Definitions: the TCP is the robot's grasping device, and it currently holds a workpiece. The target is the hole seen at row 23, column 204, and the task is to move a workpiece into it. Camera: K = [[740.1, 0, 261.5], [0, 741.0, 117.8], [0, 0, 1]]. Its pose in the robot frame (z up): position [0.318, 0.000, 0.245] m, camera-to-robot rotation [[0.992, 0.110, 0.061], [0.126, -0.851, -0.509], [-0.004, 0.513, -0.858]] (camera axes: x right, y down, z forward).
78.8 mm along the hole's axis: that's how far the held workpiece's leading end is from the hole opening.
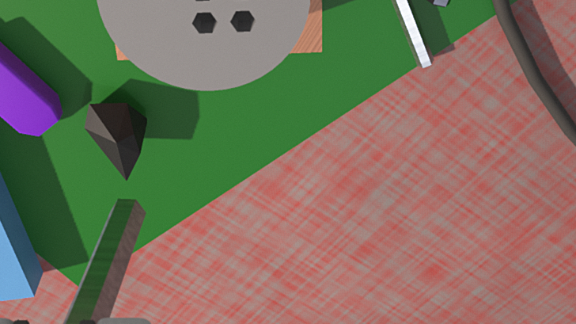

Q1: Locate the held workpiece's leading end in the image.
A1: (128, 210)

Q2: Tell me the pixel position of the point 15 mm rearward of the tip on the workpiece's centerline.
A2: (107, 265)

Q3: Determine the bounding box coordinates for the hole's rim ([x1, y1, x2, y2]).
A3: [192, 12, 217, 33]

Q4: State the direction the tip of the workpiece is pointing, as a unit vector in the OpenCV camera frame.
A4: [0.06, -0.47, 0.88]

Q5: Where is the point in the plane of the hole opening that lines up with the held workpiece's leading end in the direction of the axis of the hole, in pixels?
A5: (175, 27)

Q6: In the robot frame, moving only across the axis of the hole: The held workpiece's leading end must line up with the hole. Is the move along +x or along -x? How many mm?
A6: +x, 7.7 mm

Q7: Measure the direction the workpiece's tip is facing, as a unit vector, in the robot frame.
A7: [0.07, -0.04, -1.00]

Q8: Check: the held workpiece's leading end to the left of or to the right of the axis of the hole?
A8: Left

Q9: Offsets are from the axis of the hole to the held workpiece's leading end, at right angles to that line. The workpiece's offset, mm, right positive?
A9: -7.3 mm

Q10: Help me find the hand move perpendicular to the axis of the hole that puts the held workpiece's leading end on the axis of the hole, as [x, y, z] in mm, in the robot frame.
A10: [7.7, 2.4, 0.0]

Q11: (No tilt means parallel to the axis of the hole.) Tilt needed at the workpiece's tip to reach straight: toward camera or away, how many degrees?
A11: Toward, 2°

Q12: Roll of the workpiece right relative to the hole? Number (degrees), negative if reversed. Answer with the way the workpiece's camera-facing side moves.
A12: 3

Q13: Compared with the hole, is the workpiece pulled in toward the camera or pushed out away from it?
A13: Pushed out

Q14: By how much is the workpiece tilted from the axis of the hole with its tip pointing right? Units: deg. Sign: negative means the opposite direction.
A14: 4

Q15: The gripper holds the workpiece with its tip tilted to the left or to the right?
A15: The tip is tilted to the right.

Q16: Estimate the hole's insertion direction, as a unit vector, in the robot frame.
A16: [0.00, 0.00, -1.00]
